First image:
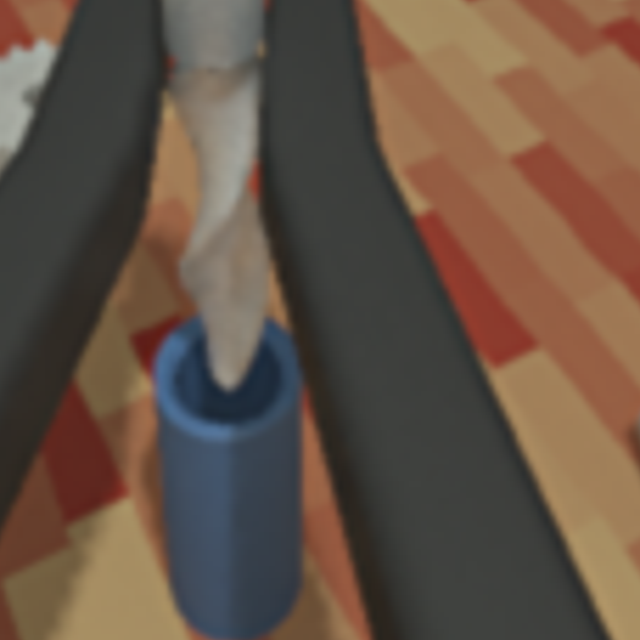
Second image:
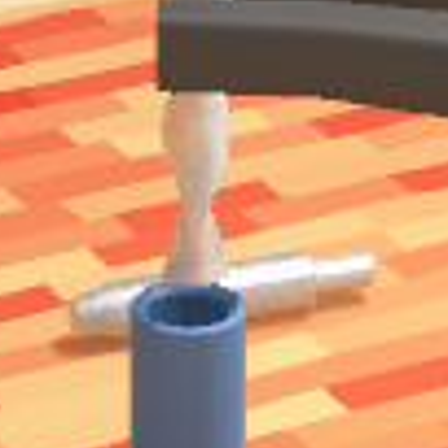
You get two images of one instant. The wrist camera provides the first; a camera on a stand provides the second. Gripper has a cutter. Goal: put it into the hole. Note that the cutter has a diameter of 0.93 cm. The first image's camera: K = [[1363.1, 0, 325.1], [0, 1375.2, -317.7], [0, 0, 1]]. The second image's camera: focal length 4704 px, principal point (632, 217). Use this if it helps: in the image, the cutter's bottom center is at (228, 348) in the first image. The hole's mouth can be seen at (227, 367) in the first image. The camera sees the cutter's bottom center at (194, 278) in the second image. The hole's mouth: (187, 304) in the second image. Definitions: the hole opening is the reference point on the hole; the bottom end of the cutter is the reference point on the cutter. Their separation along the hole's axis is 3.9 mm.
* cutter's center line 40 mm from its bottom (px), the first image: (215, 46)
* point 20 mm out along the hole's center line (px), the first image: (221, 230)
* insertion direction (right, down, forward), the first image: [0.00, 0.90, 0.43]
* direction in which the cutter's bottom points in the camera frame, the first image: [0.00, 0.90, 0.43]
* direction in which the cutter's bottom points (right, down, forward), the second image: [-0.05, 0.90, 0.44]
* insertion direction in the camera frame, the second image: [-0.05, 0.90, 0.44]
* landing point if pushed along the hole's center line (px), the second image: (193, 303)
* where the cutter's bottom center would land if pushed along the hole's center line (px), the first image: (229, 374)
